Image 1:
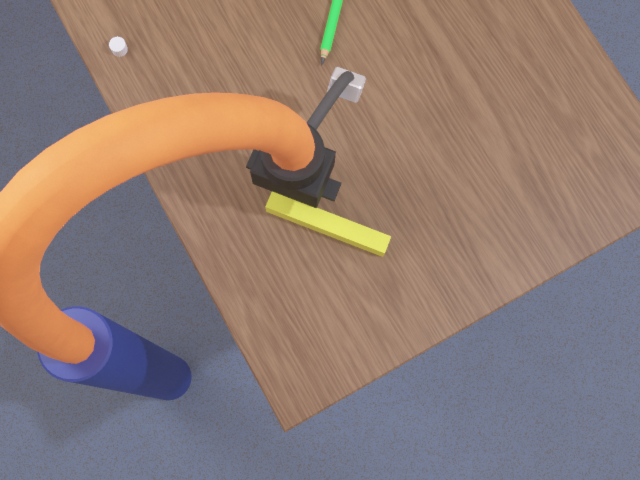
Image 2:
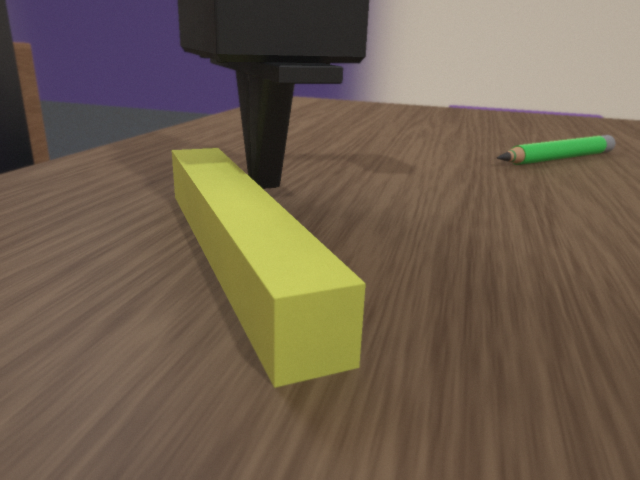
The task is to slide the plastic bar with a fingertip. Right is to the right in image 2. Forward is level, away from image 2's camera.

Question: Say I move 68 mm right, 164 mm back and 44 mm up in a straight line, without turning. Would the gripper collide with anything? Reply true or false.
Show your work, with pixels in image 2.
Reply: Path of the gripper's tip: (264, 186) to (596, 217)
Height above the table: 9 mm to 53 mm
Nothing is in the way.
Answer: false
